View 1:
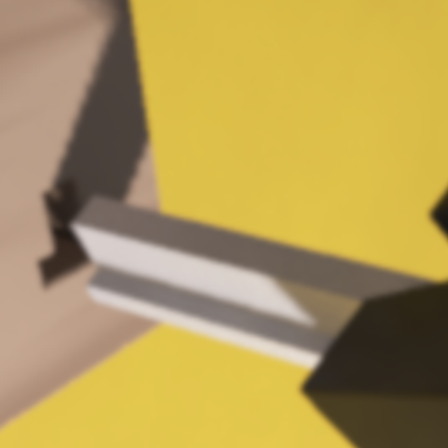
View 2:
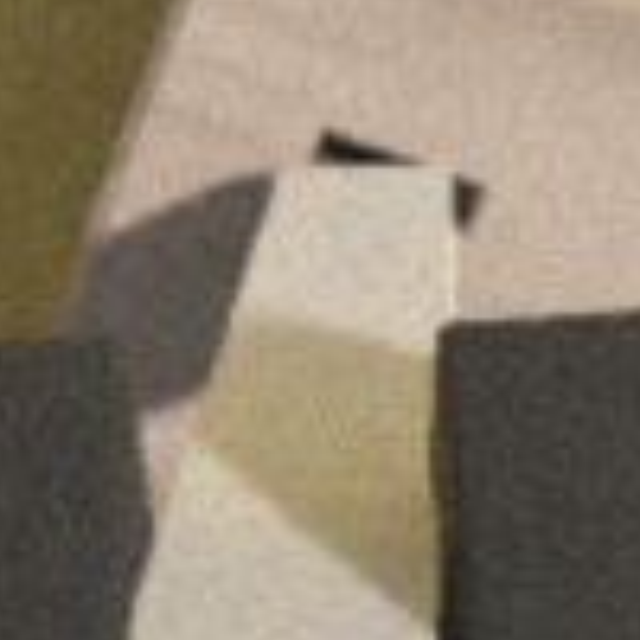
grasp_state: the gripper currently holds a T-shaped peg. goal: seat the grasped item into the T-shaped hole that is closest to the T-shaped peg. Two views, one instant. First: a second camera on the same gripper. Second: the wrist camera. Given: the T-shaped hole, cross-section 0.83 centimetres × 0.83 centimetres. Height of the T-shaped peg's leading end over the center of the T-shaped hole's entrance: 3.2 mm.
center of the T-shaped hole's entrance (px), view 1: (69, 228)
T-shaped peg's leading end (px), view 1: (98, 240)
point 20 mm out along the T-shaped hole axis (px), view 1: (239, 277)
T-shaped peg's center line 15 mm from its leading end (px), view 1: (232, 276)
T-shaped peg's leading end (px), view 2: (369, 245)
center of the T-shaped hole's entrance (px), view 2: (372, 237)
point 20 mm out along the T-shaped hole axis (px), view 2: (372, 394)
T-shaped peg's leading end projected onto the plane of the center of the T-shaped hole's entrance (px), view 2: (369, 223)
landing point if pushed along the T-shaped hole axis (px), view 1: (73, 232)
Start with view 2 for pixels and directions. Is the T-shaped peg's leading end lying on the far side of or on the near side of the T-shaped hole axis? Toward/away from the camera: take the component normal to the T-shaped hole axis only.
near side
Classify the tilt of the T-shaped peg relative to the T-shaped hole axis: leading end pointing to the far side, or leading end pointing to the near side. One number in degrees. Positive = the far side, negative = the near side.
2.3
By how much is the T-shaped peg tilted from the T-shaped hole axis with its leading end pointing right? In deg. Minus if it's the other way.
2.5
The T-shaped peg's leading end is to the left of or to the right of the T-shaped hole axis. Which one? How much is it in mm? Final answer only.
0 mm
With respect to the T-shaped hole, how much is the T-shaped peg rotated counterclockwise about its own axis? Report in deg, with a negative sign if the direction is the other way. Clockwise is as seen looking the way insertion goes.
22.7
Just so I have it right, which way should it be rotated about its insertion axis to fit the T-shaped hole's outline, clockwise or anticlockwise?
Clockwise
